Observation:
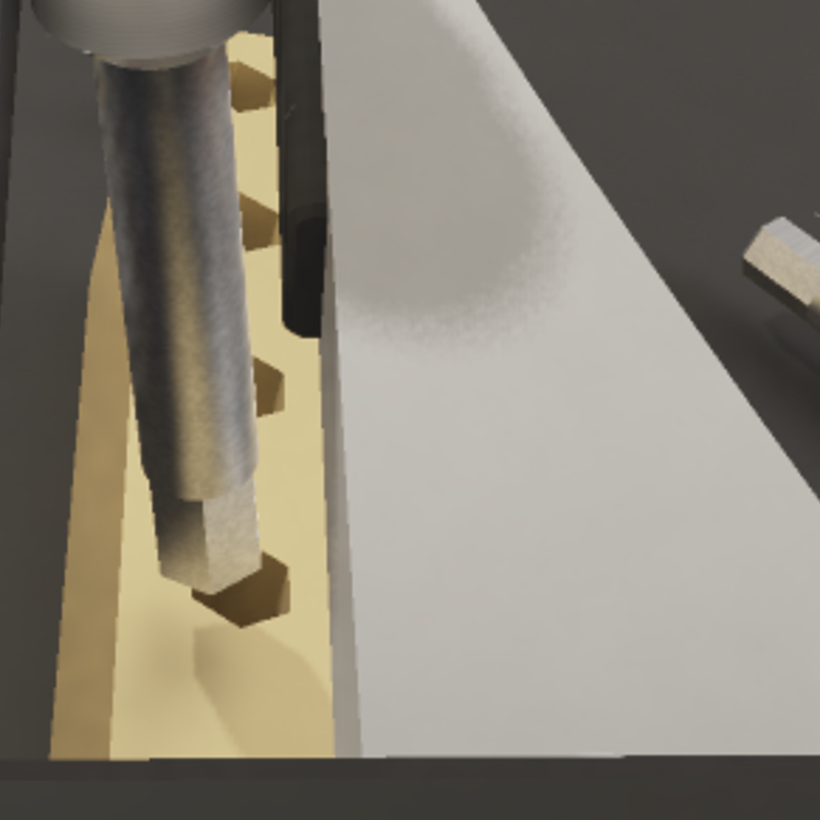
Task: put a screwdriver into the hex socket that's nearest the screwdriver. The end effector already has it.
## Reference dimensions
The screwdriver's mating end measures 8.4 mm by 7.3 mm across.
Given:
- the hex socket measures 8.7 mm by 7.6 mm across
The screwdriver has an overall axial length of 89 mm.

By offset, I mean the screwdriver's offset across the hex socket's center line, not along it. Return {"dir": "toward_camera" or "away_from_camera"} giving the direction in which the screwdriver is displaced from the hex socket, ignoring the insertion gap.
{"dir": "toward_camera"}

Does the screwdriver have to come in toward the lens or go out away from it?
out

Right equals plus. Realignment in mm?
3 mm

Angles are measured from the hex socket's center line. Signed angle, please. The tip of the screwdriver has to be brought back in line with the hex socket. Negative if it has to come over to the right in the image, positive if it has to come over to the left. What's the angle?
15°
